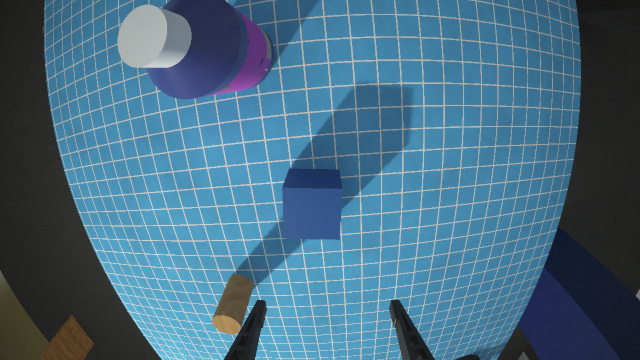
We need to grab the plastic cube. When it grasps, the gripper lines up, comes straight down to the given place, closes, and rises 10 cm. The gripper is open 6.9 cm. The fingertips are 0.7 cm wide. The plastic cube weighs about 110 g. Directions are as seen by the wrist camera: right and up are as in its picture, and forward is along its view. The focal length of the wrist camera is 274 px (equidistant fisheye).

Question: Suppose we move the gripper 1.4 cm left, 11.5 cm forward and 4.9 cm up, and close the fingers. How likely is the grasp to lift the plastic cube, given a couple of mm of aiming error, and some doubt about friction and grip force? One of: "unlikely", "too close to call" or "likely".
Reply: likely

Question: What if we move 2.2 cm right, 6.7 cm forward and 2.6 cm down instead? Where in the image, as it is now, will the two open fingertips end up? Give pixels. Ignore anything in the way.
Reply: (310, 297) and (394, 295)

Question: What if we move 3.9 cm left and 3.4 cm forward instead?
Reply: (221, 279) and (319, 284)

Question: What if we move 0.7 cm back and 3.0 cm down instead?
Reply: (267, 354) and (388, 354)

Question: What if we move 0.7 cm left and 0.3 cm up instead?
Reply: (253, 299) and (377, 300)
